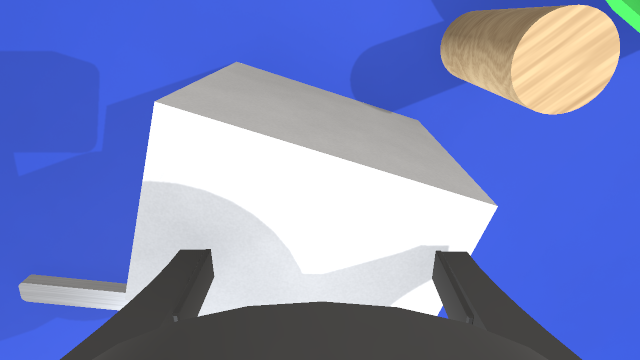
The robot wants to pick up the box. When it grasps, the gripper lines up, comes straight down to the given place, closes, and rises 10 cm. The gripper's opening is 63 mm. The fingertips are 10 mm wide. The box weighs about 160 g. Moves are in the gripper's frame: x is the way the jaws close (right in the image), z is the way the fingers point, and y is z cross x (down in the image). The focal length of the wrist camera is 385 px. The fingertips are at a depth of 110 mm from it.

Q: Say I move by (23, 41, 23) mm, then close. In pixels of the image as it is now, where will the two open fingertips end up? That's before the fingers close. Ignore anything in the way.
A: (300, 317) and (465, 318)

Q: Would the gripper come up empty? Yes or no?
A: Yes

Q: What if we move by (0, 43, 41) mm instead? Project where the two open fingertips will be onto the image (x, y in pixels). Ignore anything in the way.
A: (249, 290) and (396, 292)

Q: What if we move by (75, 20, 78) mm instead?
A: (412, 205) and (541, 206)

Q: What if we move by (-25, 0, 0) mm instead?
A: (124, 262) and (344, 263)
